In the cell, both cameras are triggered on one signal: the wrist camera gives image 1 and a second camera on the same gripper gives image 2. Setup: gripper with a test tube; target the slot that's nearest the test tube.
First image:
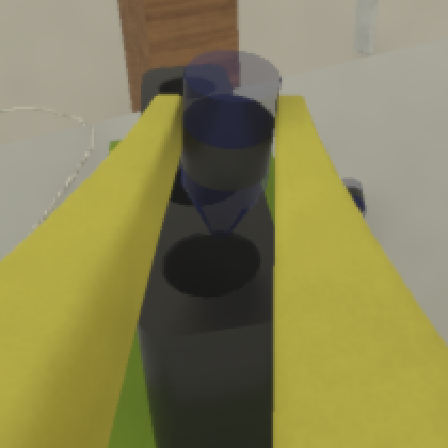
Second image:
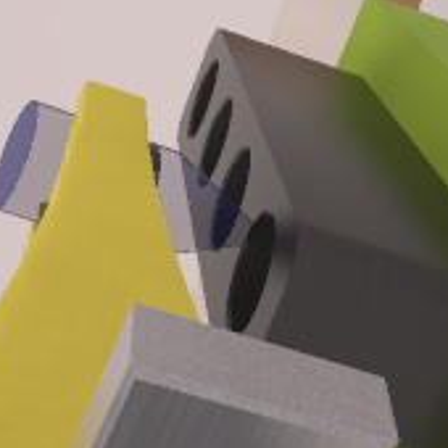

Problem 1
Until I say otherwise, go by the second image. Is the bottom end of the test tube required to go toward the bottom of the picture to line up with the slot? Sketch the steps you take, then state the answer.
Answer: Tip at (246, 232), slot at (249, 273)
Gap along the axis ≈ 0.6 mm
Pushed straight in, it lands at (249, 233)
Its miss has a component of 37.8 px toward the top of the picture
Scale that way ≈ 5.79 px/mm
Offset = 37.8 / 5.79 = 6.5 mm
Answer: Yes
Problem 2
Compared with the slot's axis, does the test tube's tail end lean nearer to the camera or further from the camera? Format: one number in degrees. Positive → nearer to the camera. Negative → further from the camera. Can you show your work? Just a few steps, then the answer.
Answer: If it were straight, the test tube would be seen about 76° from end-on
It's seen about 65° from end-on
Its tail end leans 76 - 65 = 11° nearer to the camera, so its tip points further from the camera
Answer: +11
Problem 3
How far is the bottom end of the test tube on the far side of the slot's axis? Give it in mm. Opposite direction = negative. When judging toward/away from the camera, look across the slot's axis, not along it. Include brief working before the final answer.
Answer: The second image: tip at (246, 232), slot at (249, 273)
The first image: tip at (220, 230), slot at (211, 261)
Let g be the gap along the axis, d the offset away from the second image's camera, and s the offset downward in the second image
s ≈ -6.5 mm
In the second image it looks 2.6 mm out along the axis: 0.97 g + 0.26 d = 2.6
In the first image it looks 2.6 mm across the axis (right is positive): -0.41 d - 0.91 s = 2.6
Solving: g = 0.5 mm, d = 8.1 mm
Answer: +8.1
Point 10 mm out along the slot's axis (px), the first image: (209, 225)
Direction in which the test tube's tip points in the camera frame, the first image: [-0.12, 0.80, 0.60]
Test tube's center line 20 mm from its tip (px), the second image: (146, 199)
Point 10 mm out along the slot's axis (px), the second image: (195, 256)
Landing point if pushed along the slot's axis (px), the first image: (220, 232)
